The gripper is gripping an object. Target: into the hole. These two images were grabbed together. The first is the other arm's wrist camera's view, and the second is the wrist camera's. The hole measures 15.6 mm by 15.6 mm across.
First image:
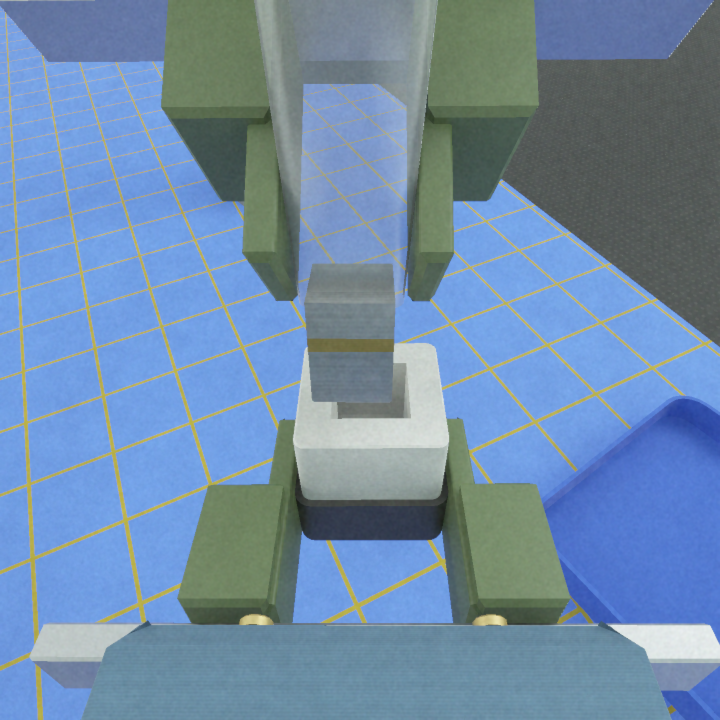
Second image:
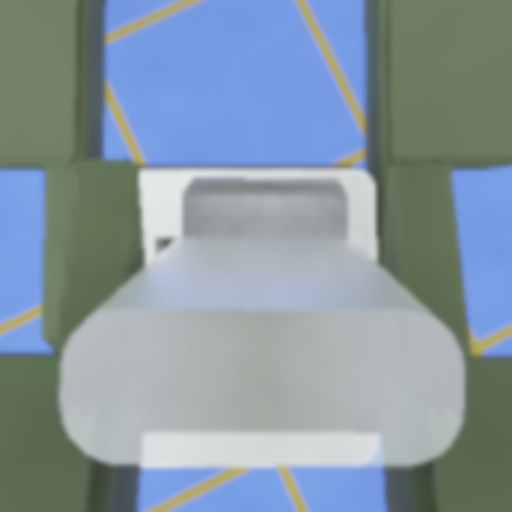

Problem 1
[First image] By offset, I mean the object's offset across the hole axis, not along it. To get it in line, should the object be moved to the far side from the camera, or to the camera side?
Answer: To the far side from the camera, 6.4 mm.
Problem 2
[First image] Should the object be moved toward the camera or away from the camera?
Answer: away from the camera
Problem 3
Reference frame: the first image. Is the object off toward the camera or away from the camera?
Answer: toward the camera
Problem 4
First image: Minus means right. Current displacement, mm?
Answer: 3.3 mm
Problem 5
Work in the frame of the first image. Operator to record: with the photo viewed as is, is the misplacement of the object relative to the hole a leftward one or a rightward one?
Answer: Leftward
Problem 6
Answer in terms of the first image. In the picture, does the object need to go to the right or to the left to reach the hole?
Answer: It needs to go to the right.
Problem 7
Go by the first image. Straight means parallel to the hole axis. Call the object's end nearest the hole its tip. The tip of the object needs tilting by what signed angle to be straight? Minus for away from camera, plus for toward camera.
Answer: -7°
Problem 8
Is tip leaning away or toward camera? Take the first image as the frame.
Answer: toward
